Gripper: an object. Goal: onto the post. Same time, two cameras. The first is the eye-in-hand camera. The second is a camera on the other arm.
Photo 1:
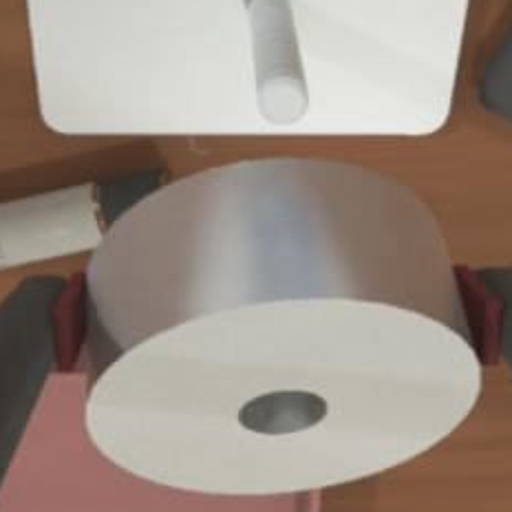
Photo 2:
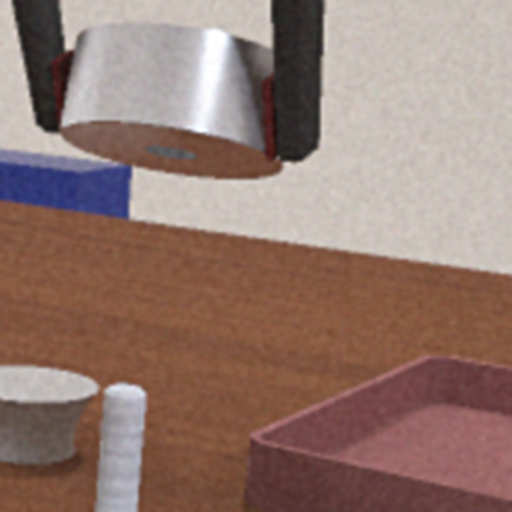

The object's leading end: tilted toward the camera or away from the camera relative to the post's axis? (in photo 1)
Toward
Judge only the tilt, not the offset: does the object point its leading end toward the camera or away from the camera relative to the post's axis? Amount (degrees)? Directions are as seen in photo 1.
Toward, 18 deg
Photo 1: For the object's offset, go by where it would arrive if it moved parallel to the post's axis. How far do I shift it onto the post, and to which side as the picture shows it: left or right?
5 mm to the right
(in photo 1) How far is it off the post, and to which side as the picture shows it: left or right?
5 mm to the left
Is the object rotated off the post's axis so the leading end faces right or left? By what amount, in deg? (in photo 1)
Left, 1 deg
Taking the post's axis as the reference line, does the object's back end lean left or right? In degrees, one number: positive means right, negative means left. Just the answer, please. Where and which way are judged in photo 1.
+1
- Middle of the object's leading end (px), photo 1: (265, 281)
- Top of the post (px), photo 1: (283, 103)
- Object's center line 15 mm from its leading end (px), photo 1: (279, 390)
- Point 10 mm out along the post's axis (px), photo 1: (288, 132)
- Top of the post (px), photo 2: (125, 388)
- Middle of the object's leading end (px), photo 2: (170, 152)
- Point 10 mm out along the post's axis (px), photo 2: (129, 339)
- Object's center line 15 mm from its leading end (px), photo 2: (184, 74)
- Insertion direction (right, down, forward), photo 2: [-0.05, 0.95, 0.31]
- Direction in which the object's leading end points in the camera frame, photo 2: [-0.17, 0.98, 0.02]
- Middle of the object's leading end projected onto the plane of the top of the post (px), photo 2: (151, 392)
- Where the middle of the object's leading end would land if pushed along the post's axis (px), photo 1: (251, 111)
